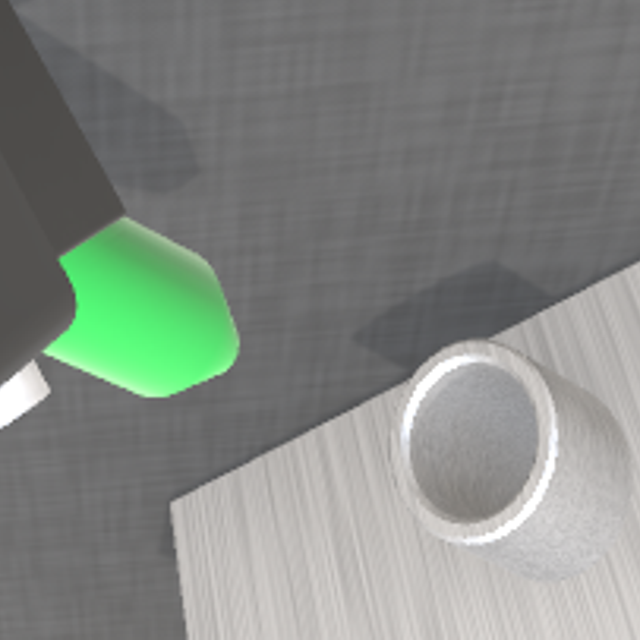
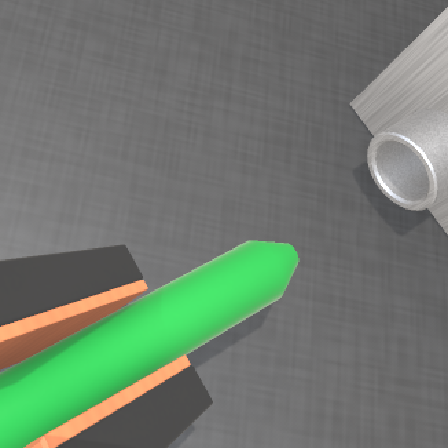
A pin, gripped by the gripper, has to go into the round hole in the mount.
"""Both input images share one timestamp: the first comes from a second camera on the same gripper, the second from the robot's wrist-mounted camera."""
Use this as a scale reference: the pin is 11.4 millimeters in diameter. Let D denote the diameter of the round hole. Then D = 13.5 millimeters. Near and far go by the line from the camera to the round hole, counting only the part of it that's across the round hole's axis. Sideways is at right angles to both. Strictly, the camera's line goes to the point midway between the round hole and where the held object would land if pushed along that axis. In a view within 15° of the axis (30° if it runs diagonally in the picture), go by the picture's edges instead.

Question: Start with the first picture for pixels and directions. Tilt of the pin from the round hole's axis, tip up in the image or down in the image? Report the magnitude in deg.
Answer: 1 degree up
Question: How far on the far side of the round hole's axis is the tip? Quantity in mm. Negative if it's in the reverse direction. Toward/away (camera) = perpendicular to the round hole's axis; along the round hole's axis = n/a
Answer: -0.4
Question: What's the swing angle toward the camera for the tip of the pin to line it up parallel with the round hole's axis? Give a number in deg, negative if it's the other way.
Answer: +5
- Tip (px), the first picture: [216, 346]
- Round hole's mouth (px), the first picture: [467, 436]
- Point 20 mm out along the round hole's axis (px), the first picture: [330, 364]
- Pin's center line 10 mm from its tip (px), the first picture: [138, 309]
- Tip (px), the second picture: [290, 254]
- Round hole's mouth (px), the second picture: [399, 172]
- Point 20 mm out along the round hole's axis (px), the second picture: [330, 217]
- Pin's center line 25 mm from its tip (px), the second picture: [179, 317]
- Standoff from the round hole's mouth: 33.3 mm
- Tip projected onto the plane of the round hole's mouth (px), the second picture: [410, 174]
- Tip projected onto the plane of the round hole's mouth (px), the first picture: [459, 470]
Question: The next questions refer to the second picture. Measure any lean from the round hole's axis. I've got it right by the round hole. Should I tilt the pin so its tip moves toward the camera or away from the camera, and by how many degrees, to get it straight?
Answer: Tip toward the camera, 4°
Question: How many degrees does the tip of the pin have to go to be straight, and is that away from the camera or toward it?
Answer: 4°, toward the camera
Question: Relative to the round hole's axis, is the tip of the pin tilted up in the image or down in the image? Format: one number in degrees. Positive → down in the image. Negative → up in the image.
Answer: +3
